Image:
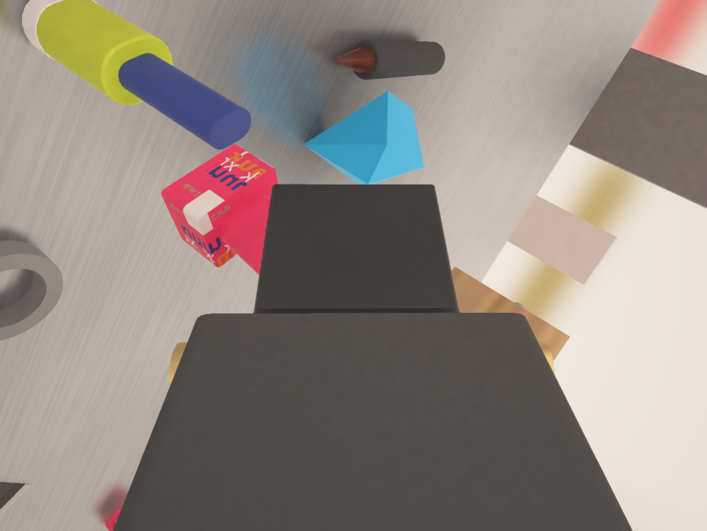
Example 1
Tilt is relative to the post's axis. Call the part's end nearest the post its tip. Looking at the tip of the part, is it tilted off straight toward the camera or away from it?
Away

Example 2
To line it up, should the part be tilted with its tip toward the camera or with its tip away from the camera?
Tilt it 2.8° with its tip toward the camera.

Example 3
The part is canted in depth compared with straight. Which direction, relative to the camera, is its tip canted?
Away from the camera

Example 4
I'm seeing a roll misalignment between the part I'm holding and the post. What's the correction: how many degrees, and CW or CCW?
2.8° CW

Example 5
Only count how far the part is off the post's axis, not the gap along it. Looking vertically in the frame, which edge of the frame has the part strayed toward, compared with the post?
The bottom edge

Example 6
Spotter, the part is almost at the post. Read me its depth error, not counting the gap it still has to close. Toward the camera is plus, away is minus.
+7.2 mm
